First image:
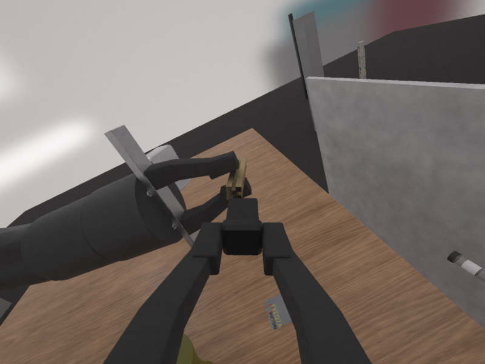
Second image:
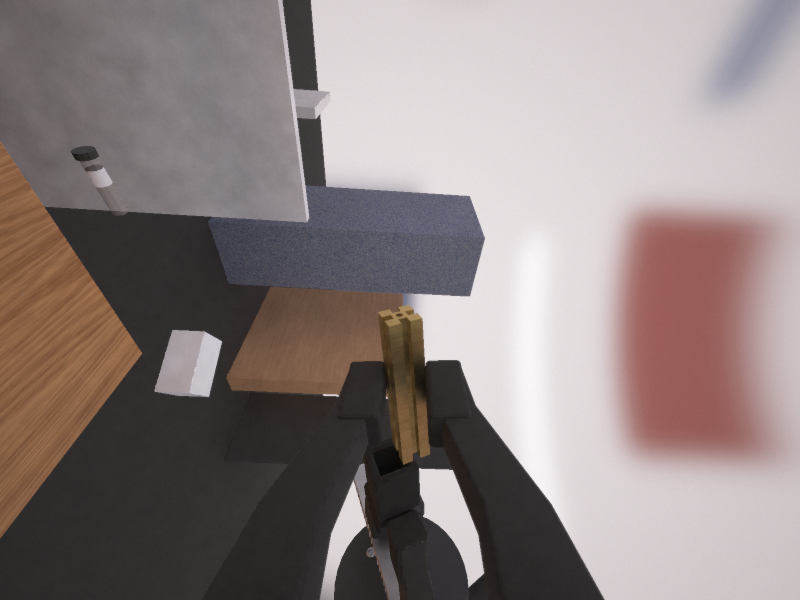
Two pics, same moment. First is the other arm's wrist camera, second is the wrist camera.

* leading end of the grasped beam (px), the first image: (233, 193)
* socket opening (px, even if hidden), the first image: (243, 209)
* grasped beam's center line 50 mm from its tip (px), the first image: (240, 164)
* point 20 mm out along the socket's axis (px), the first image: (243, 193)
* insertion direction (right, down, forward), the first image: [-0.03, 0.46, -0.89]
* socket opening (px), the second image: (389, 457)
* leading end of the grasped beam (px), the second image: (411, 448)
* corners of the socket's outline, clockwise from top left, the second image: (371, 451), (397, 441), (408, 463), (380, 474)
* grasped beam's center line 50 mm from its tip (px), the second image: (400, 323)
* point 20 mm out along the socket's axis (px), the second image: (385, 418)
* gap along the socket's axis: 9 mm
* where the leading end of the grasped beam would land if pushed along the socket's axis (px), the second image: (412, 465)
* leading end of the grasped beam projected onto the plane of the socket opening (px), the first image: (232, 200)

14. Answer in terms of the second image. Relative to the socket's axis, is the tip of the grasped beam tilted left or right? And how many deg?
right, 1°

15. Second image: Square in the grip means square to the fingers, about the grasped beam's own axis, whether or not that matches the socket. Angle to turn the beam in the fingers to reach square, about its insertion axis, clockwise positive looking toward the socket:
+23°

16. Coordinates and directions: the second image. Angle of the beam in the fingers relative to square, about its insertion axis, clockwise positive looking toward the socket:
-23°

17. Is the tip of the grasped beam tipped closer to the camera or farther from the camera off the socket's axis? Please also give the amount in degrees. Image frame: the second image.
closer, 3°

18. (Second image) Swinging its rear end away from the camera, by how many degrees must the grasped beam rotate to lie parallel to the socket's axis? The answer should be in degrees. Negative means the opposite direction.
-3

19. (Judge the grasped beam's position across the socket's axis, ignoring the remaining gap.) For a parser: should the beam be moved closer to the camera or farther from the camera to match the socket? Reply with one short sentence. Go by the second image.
It should be moved farther from the camera.

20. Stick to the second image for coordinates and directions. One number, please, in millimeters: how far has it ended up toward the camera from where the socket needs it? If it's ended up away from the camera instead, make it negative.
+4 mm

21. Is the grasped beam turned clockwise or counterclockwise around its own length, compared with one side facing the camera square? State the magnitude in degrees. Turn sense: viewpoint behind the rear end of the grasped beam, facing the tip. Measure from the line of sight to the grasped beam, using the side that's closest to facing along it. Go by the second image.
counterclockwise, 19°
